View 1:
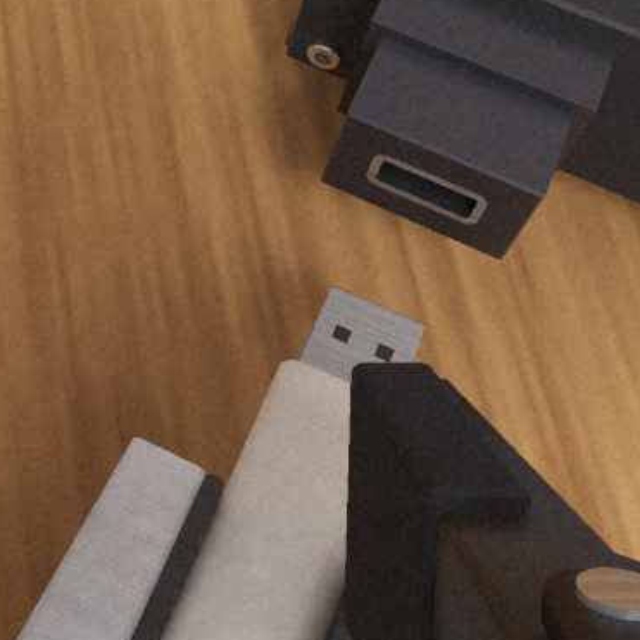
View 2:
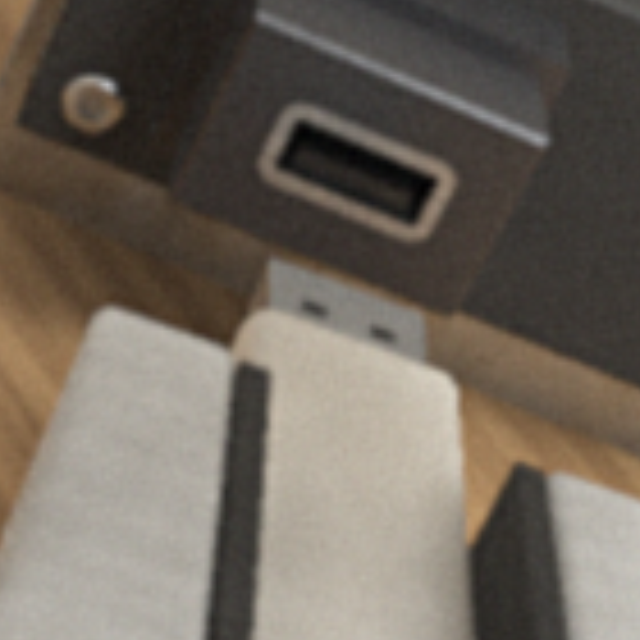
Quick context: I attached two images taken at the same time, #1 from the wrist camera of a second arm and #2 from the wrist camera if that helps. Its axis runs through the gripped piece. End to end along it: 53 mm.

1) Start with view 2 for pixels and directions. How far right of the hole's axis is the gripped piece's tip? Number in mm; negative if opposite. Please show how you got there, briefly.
Tip at [336, 311], hole at [357, 173]
Gap along the axis ≈ 16.7 mm
Pushed straight in, it lands at [338, 214]
Its miss has a component of 17.8 px left
Scale that way ≈ 12.76 px/mm
Offset = 17.8 / 12.76 = 1.4 mm
Answer: -1.4
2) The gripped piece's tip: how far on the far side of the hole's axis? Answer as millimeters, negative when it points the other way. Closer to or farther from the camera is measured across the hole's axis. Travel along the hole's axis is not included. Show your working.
View 2: tip at [336, 311], hole at [357, 173]
View 1: tip at [375, 311], hole at [425, 189]
Let g be the gap along the axis, d the offset away from view 2's camera, and s the offset to the right in view 2
s ≈ -1.4 mm
In view 2 it looks 10.0 mm out along the axis: 0.4 g + 0.92 d + 0.01 s = 10.0
In view 1 it looks 16.0 mm out along the axis: 0.84 g + 0.51 d - 0.2 s = 16.0
Solving: g = 16.4 mm, d = 3.7 mm
Answer: 3.7
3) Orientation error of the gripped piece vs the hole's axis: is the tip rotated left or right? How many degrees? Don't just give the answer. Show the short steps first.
Tip at [336, 311]
30 mm back along its center line: [332, 534]
If it were straight, that would be at [332, 534]
The difference has a component of 0.0 px right
At about 16.36 px/mm, that's 0.0 / 16.36 = 0.0 mm
Its back end leans asin(0.0 / 30) = 0° that way
Answer: 0°
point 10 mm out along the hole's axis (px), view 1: [399, 253]
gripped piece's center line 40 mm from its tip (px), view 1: [250, 618]
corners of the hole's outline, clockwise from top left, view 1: [383, 159], [479, 200], [467, 219], [374, 178]
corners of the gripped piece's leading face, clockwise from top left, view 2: [271, 256], [425, 314], [400, 364], [248, 307]
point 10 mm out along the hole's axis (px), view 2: [356, 227]
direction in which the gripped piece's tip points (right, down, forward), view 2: [0.00, -0.48, 0.88]
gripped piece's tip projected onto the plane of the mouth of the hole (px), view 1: [419, 204]
